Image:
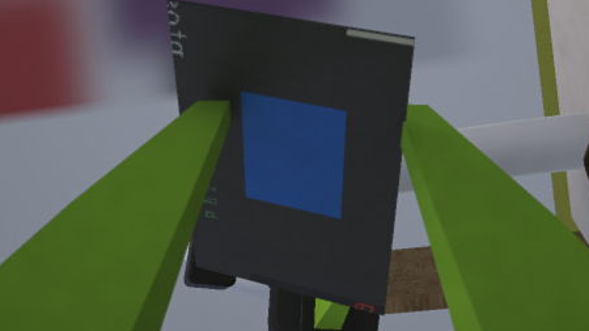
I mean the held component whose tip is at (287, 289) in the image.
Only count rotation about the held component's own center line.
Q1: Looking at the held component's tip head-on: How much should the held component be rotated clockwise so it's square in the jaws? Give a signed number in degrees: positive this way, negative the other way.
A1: 15

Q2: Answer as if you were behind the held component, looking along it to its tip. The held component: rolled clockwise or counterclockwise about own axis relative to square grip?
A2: clockwise

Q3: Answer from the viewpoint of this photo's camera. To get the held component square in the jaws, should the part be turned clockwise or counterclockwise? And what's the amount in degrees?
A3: 15° counterclockwise
